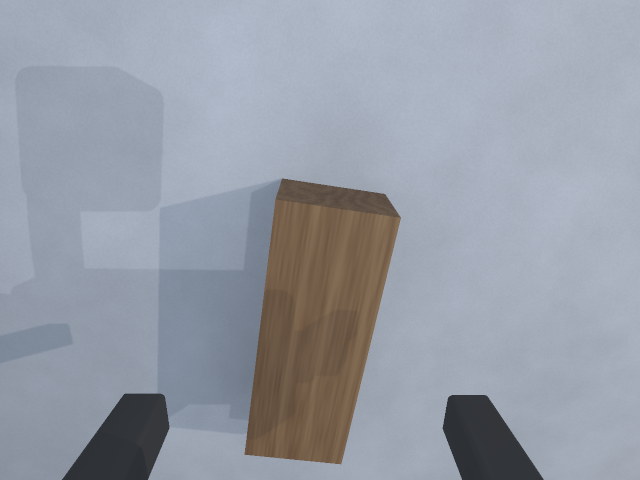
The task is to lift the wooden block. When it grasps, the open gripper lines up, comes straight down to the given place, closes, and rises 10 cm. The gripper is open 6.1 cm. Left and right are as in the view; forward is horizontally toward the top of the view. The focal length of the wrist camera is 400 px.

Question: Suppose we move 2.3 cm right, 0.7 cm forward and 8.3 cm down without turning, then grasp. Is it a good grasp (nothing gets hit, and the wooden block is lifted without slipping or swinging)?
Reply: No.

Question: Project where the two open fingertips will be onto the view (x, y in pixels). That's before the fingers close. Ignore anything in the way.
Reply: (291, 240) and (440, 243)

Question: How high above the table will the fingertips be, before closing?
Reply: 0.8 cm
